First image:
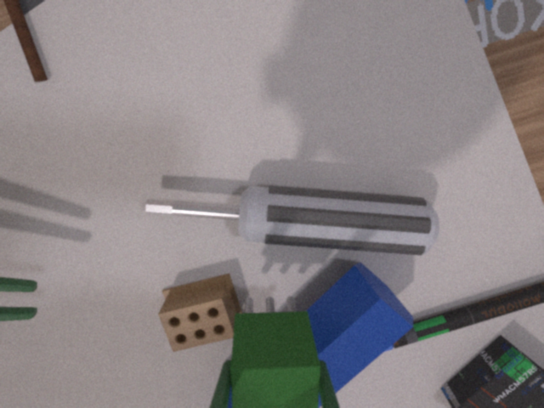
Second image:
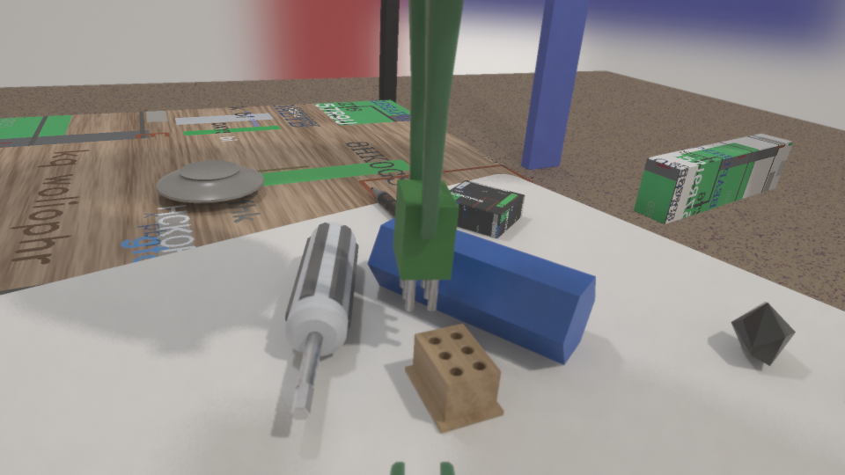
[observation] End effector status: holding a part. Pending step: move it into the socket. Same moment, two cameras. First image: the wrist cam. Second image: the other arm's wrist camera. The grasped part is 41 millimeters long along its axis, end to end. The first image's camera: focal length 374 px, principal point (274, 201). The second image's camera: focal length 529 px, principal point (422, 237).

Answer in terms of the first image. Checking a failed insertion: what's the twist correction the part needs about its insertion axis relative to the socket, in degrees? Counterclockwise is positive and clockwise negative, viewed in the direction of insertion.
15°

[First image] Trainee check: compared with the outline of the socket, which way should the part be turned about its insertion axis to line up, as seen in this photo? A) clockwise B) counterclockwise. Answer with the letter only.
B

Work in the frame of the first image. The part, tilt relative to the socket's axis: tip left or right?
left

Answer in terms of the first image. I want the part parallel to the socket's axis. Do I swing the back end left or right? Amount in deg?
2° left

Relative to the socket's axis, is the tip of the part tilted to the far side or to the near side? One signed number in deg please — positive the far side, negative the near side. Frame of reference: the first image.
-1

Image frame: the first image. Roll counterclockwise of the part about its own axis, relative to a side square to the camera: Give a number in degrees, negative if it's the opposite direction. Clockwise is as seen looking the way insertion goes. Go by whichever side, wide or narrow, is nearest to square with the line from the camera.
-3

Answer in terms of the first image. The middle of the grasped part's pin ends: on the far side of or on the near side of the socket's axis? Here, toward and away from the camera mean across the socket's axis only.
near side

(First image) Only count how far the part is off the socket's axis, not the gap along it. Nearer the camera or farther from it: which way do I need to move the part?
Farther from it.
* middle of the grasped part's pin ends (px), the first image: (269, 309)
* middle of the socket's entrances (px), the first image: (196, 326)
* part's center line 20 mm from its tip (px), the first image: (272, 343)
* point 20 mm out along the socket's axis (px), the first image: (186, 360)
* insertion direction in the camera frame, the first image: [-0.02, -0.28, 0.96]
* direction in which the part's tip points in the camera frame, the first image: [-0.05, -0.31, 0.95]
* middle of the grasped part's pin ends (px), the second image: (417, 297)
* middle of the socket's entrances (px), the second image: (456, 351)
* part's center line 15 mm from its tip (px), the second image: (420, 260)
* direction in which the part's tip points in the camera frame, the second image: [-0.08, 0.91, 0.41]
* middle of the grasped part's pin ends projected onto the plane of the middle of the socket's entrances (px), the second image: (416, 302)
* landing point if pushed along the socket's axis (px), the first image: (269, 306)
